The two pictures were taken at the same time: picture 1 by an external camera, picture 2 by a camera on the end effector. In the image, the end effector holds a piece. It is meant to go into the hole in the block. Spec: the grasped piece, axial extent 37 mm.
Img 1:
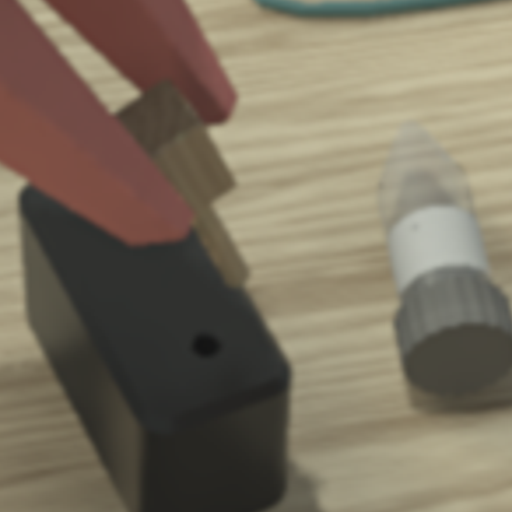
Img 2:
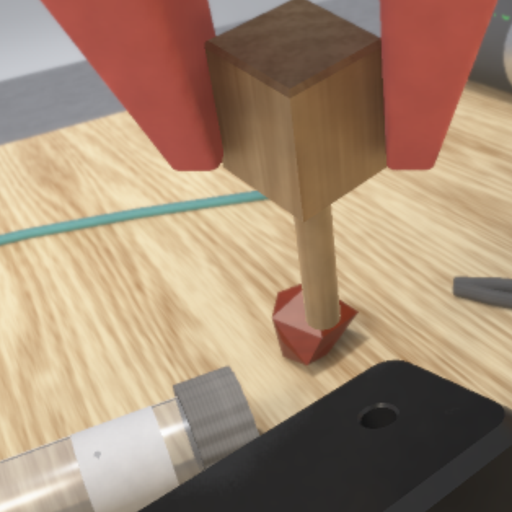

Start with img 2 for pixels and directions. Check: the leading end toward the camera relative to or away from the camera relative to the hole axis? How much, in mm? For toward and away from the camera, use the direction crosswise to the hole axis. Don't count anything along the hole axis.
Away, 4.1 mm
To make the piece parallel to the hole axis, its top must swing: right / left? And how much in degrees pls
Left, 5 degrees
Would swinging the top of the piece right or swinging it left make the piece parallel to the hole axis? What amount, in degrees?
Left, 5 degrees
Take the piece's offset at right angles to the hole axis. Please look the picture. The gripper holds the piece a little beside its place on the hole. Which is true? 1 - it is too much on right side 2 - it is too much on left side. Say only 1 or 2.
2
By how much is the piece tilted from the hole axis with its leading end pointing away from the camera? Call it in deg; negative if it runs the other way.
20
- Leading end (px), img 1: [238, 275]
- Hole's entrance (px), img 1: [206, 344]
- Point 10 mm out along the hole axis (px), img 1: [206, 303]
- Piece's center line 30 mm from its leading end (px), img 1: [167, 153]
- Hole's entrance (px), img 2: [378, 415]
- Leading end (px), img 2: [323, 316]
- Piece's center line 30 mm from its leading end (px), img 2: [301, 105]
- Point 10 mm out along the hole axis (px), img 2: [363, 344]
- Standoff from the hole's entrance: 12.5 mm
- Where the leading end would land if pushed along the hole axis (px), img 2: [342, 404]
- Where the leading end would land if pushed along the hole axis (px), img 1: [236, 327]
